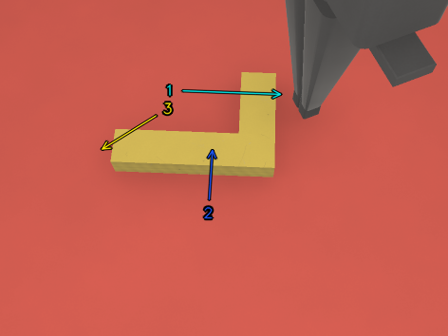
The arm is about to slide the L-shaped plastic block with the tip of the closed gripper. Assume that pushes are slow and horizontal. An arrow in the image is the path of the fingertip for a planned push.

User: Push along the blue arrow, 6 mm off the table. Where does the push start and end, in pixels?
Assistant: From [209, 199] to [212, 150]

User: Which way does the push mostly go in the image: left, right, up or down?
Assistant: up

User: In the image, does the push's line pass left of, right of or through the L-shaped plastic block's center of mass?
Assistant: Through it

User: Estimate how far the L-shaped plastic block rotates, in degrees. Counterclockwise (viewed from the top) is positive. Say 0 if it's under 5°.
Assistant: 0
